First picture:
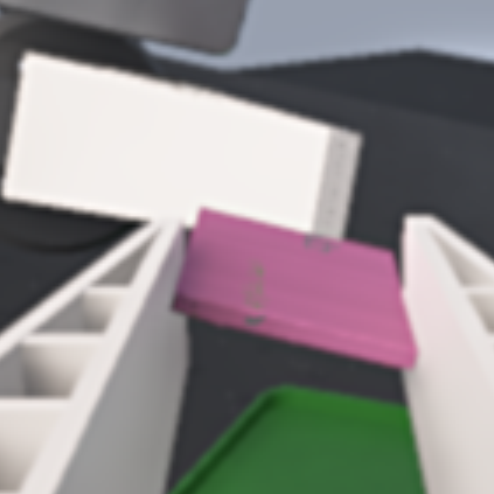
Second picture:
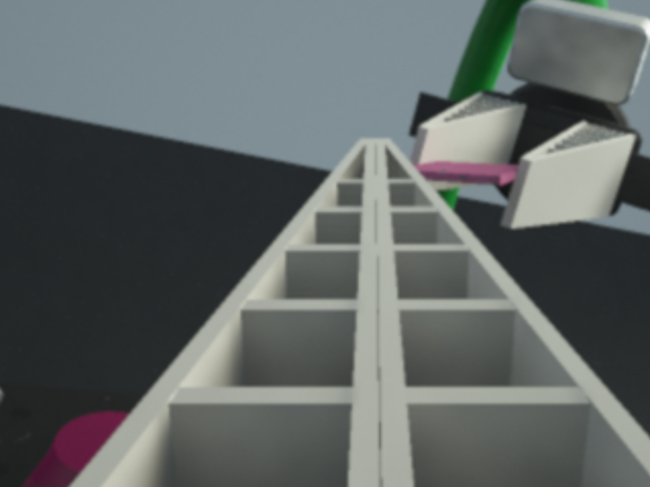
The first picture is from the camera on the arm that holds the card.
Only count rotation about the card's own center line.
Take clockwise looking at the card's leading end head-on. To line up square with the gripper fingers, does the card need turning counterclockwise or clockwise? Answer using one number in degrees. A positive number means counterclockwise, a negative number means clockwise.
-14

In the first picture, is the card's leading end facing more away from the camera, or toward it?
away

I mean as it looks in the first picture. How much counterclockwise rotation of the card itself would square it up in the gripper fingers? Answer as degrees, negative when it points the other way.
14

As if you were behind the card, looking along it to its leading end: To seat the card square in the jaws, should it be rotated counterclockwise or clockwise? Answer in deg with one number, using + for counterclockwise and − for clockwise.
14

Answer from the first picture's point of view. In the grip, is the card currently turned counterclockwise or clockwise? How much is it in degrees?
clockwise, 14°
